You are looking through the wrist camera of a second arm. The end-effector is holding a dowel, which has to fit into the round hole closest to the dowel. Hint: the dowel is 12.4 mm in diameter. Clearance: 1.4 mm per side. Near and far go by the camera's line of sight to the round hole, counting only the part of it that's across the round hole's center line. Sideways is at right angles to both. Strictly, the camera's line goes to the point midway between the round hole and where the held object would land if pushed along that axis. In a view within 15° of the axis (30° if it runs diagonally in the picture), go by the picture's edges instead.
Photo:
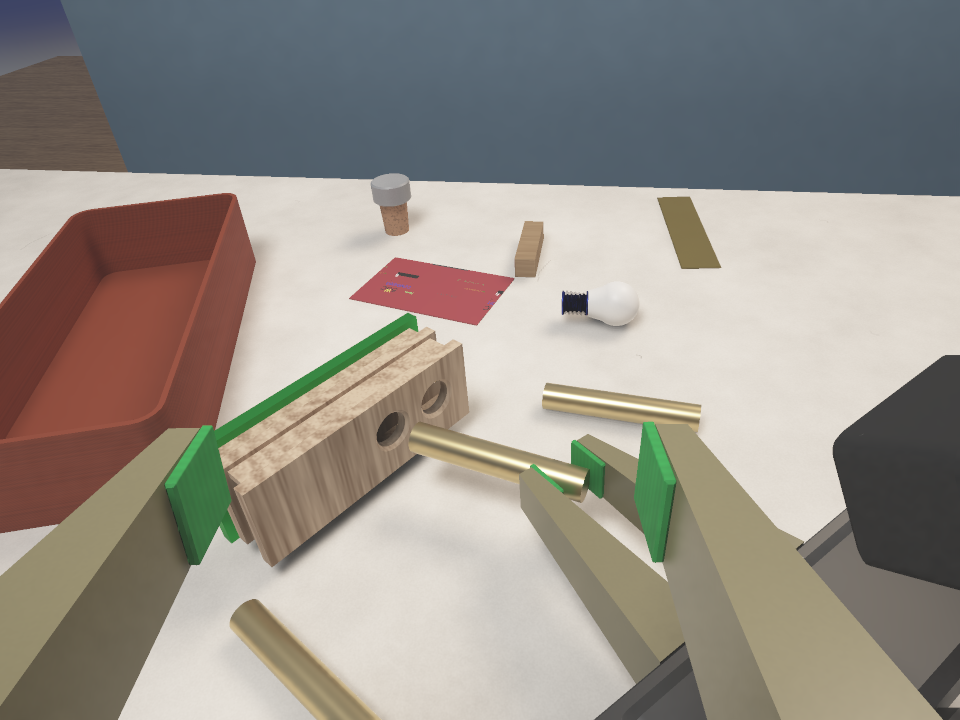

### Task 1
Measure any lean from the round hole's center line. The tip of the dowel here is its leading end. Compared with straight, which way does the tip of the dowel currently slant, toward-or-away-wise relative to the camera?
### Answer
Toward the camera
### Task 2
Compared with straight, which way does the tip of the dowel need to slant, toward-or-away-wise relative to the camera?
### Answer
Away from the camera
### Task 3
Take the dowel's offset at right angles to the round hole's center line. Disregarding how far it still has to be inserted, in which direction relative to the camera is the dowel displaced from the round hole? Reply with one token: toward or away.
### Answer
away
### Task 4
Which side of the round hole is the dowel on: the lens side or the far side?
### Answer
the far side
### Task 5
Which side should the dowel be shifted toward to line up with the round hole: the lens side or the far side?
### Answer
the lens side
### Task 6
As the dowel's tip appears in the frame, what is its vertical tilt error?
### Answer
Tip tilted down
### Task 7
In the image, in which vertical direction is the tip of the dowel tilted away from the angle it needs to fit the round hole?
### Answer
Down
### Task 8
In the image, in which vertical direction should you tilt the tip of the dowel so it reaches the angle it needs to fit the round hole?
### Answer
Up
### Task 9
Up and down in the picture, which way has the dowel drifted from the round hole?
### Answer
Up
